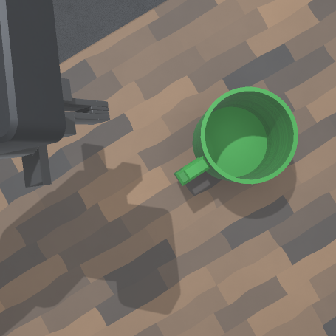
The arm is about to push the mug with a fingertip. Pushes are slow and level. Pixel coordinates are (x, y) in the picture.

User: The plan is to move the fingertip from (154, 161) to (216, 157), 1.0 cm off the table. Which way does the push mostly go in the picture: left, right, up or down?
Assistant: right

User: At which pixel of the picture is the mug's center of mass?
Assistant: (232, 143)

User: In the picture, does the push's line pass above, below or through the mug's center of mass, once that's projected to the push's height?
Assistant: Below it

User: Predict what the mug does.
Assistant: It slides, and turns counterclockwise by about 15° (seen from above).
